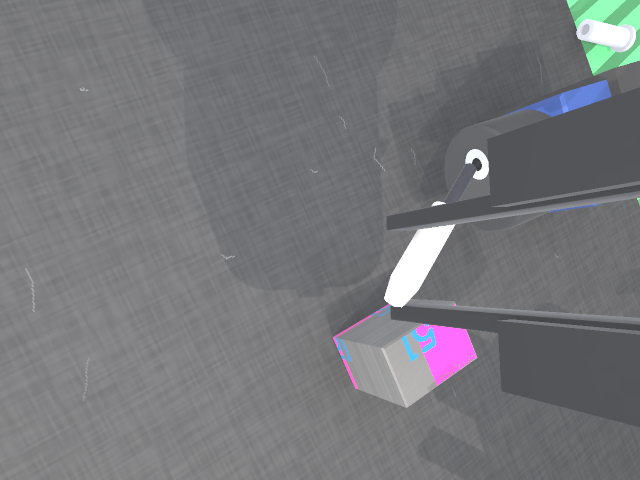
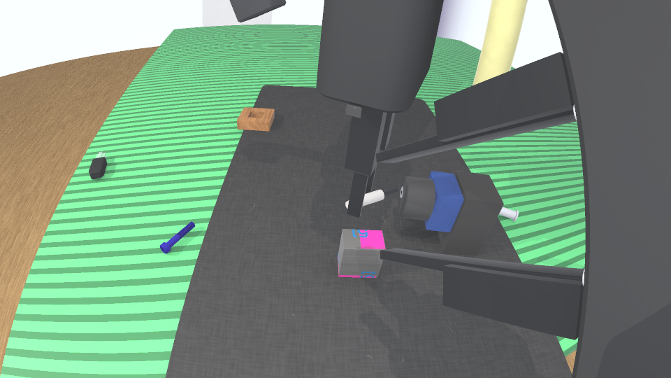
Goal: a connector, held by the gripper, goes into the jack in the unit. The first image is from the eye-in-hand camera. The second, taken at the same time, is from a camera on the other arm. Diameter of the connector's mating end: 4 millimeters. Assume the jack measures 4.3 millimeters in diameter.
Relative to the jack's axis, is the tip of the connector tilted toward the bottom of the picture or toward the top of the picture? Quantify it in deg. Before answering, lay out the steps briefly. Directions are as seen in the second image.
Tip at (397, 189)
50 mm back along its center line: (349, 204)
If it were straight, that would be at (339, 182)
The difference has a component of 20.4 px toward the bottom of the picture
At about 1.23 px/mm, that's 20.4 / 1.23 = 16.6 mm
Its tail end leans asin(16.6 / 50) = 19° that way, so its tip points toward the top of the picture
Final answer: 19° up

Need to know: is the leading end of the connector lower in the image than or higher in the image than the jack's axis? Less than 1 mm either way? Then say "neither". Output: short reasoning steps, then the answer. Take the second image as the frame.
Tip at (397, 189), jack at (401, 192)
Gap along the axis ≈ 4.6 mm
Pushed straight in, it lands at (402, 190)
Its miss has a component of 2.4 px toward the top of the picture
Scale that way ≈ 1.16 px/mm
Offset = 2.4 / 1.16 = 2.1 mm
Final answer: higher

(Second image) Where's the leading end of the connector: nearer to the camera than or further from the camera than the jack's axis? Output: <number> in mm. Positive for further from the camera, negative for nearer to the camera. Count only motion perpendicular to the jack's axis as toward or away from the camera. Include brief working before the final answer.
The second image: tip at (397, 189), jack at (401, 192)
The first image: tip at (471, 166), jack at (477, 164)
Let g be the gap along the axis, d the offset away from the second image's camera, and s the offset downward in the second image
s ≈ -2.0 mm
In the second image it looks 4.2 mm out along the axis: 0.98 g + 0.21 d = 4.2
In the first image it looks -0.1 mm across the axis (down is positive): -0.83 d + 0.55 s = -0.1
Solving: g = 4.5 mm, d = -1.2 mm
Final answer: -1.2

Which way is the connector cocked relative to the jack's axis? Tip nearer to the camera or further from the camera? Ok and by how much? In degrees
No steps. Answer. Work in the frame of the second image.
29° further
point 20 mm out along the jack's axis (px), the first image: (429, 181)
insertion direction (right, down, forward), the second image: [0.99, 0.12, 0.02]
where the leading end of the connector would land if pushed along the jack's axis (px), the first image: (482, 162)

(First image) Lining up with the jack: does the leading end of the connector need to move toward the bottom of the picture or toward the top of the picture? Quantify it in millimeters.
0.1 mm down
